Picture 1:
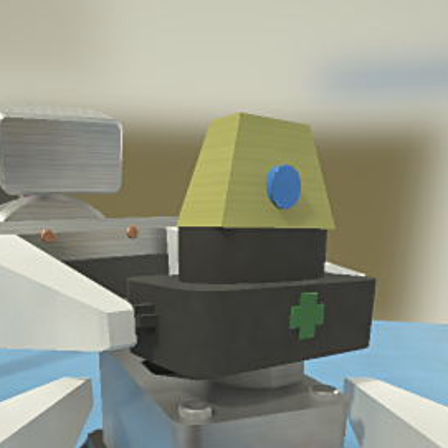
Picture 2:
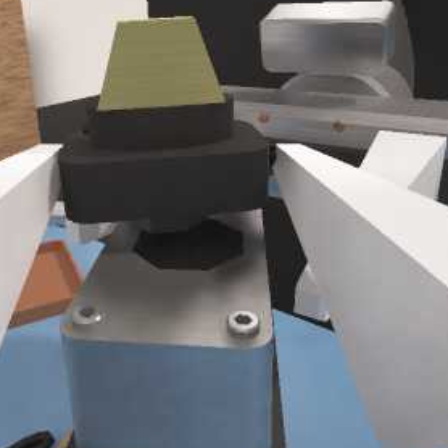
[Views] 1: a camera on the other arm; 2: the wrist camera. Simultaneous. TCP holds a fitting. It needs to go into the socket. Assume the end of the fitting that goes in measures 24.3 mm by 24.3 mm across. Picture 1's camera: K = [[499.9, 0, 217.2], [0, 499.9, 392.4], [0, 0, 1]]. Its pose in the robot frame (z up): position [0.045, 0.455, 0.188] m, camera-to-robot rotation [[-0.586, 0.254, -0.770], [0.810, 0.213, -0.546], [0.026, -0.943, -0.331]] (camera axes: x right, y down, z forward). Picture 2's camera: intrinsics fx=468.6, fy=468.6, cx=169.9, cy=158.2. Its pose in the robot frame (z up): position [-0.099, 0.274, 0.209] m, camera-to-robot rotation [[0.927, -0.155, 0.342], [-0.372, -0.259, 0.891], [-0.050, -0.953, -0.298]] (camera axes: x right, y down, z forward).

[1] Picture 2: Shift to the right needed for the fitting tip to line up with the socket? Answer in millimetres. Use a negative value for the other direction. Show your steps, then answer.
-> Tip at [166, 213], socket at [189, 241]
Gap along the axis ≈ 0.7 mm
Pushed straight in, it lands at [166, 216]
Its miss has a component of 21.1 px to the left
Scale that way ≈ 3.6 px/mm
Offset = 21.1 / 3.6 = 5.9 mm
Answer: 5.9
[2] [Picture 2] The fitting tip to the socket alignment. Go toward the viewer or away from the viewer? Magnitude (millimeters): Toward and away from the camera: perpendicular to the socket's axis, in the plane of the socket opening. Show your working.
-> Picture 2: tip at [166, 213], socket at [189, 241]
Picture 1: tip at [252, 373], socket at [197, 363]
Let g be the gap along the axis, d the offset away from picture 2's camera, and s the offset to the right in picture 2
s ≈ -5.9 mm
In picture 2 it looks 8.3 mm out along the axis: 0.89 g + 0.46 d + 0.01 s = 8.3
In picture 1 it looks -2.4 mm out along the axis: 0.96 g - 0.24 d - 0.14 s = -2.4
Solving: g = 0.8 mm, d = 16.6 mm
Answer: 16.6 mm toward
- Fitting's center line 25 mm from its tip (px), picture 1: [256, 269]
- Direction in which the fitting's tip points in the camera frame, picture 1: [-0.01, 0.95, 0.31]
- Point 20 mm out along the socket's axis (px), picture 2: [186, 168]
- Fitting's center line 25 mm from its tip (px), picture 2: [161, 132]
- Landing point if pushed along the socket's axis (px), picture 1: [252, 376]
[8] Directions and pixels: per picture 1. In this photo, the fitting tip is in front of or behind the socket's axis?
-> In front
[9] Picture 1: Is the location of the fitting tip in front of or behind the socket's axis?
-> In front
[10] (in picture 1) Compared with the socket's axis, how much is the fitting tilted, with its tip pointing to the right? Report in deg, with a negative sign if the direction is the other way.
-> 1
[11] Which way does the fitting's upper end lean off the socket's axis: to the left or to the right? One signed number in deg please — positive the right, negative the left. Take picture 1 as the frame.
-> -1
